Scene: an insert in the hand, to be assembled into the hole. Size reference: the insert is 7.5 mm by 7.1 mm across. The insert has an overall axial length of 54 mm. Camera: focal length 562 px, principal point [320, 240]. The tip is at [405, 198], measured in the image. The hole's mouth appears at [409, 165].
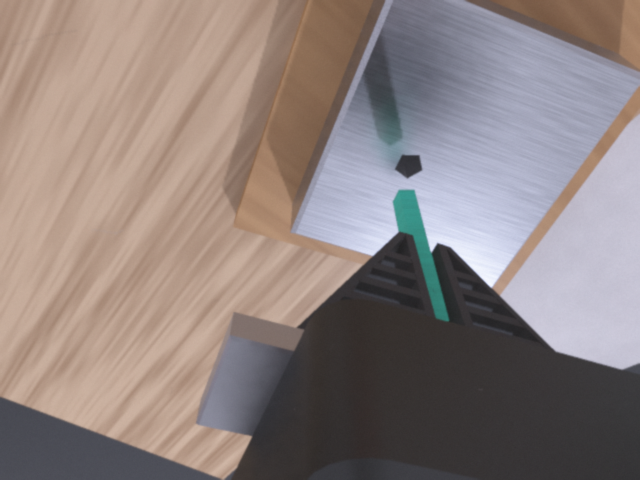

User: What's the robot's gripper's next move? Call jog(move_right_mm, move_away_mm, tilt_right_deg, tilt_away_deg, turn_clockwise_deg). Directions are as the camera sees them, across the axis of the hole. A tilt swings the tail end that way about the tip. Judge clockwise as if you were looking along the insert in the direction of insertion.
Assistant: jog(3.4, -4.4, 0, 0, 0)
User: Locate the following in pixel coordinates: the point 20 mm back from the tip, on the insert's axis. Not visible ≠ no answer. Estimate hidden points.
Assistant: [414, 238]
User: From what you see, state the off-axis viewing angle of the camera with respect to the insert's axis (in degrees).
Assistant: 33°
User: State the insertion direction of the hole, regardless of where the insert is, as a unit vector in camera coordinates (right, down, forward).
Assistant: [0.00, -0.59, 0.80]
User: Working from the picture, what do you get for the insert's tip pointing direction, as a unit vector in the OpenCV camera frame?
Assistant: [0.00, -0.59, 0.80]
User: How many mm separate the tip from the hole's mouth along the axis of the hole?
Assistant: 10.5 mm
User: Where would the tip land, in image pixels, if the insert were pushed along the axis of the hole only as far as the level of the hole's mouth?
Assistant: [401, 180]
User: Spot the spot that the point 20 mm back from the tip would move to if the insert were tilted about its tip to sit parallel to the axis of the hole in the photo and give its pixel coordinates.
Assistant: [414, 238]
